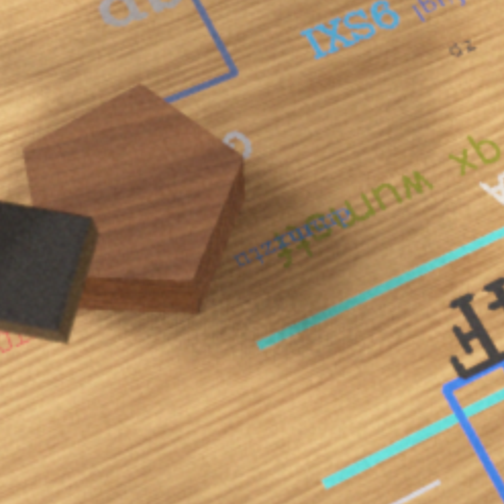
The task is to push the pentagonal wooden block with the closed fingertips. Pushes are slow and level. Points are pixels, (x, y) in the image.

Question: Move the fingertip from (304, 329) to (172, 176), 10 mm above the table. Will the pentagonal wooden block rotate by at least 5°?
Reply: Yes.
